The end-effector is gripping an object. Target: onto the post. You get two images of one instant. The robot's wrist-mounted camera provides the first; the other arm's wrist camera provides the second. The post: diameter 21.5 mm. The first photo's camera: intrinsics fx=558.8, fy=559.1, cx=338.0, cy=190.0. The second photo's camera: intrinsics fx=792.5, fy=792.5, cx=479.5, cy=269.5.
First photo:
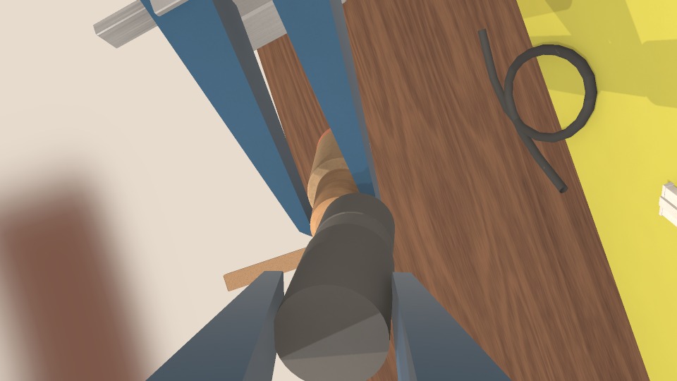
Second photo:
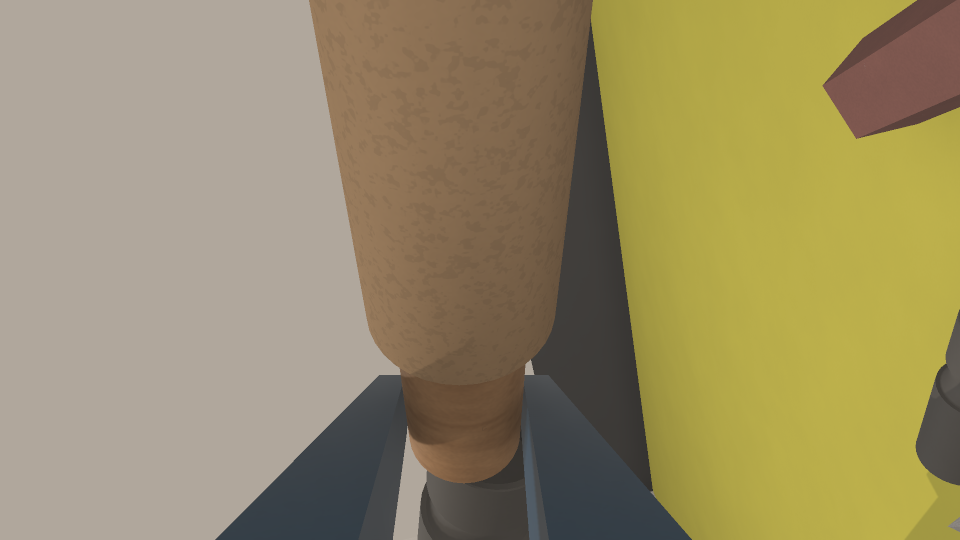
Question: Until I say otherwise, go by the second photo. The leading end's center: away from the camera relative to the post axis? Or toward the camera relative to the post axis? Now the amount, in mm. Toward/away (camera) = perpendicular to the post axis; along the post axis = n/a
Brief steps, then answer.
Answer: The second photo: leading end at [494, 432], post at [464, 436]
The first photo: leading end at [358, 227], post at [340, 227]
Let g be the gap along the axis, d the offset away from the second photo's camera, and s the offset to the right in the second photo
s ≈ 5.9 mm
In the second photo it looks -0.6 mm out along the axis: 0.48 g - 0.88 d + 0.03 s = -0.6
In the first photo it looks -0.4 mm out along the axis: 0.36 g + 0.81 d - 0.46 s = -0.4
Solving: g = 2.0 mm, d = 2.0 mm
Answer: Away, 2.0 mm

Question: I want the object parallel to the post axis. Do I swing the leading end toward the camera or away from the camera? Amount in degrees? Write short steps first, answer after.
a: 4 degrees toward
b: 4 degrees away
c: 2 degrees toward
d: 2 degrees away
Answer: Leading end at [494, 432]
30 mm back along its center line: [480, 501]
If it were straight, that would be at [492, 496]
The difference has a component of 5.4 px toward the camera
At about 4.16 px/mm, that's 5.4 / 4.16 = 1.3 mm
Its rear end leans asin(1.3 / 30) = 2° that way, so its leading end points away from the camera
Answer: c

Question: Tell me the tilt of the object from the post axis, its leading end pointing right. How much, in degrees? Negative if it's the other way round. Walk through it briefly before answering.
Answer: Leading end at [494, 432]
30 mm back along its center line: [480, 501]
If it were straight, that would be at [492, 496]
The difference has a component of 12.4 px left
At about 4.38 px/mm, that's 12.4 / 4.38 = 2.8 mm
Its rear end leans asin(2.8 / 30) = 5° that way, so its leading end points right
Answer: 5
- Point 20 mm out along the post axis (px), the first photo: [339, 250]
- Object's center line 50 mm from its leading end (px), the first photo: [340, 296]
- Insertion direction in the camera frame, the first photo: [0.02, -0.30, 0.95]
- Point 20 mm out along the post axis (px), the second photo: [466, 481]
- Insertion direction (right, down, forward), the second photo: [0.00, -0.65, -0.76]
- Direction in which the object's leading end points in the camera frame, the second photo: [0.09, -0.68, -0.73]
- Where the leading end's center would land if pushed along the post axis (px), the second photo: [494, 427]
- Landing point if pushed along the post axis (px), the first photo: [357, 225]
